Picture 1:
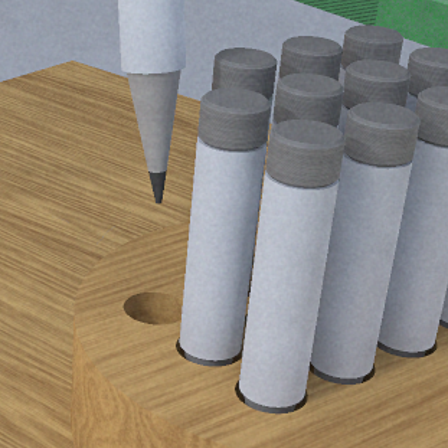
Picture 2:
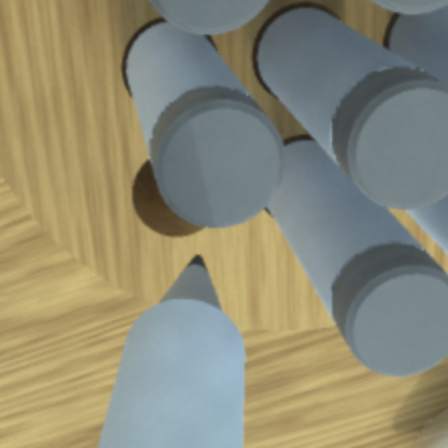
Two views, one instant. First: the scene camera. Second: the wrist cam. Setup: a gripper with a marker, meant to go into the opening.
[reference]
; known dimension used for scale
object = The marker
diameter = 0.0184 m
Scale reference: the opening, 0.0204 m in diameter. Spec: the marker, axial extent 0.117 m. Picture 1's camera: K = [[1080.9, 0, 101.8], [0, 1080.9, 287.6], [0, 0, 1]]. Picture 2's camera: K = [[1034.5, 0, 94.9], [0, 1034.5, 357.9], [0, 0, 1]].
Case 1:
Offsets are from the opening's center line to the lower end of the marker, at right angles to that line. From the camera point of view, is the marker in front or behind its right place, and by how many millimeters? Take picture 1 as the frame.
In front, 1 mm
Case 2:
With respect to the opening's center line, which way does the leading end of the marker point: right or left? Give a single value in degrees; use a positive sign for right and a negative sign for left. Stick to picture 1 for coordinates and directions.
6
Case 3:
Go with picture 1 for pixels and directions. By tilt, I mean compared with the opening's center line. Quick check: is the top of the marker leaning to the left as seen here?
Yes.
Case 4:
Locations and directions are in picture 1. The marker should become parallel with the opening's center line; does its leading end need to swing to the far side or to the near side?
far side
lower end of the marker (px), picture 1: (158, 202)
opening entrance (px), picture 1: (155, 308)
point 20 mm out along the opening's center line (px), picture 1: (159, 251)
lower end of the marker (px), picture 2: (197, 258)
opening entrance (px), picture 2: (178, 192)
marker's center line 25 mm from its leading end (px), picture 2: (190, 313)
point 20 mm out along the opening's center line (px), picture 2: (188, 221)
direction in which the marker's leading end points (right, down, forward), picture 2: [0.14, -0.45, 0.88]
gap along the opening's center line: 37 mm
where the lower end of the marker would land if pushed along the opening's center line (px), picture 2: (178, 200)
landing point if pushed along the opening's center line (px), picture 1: (151, 309)
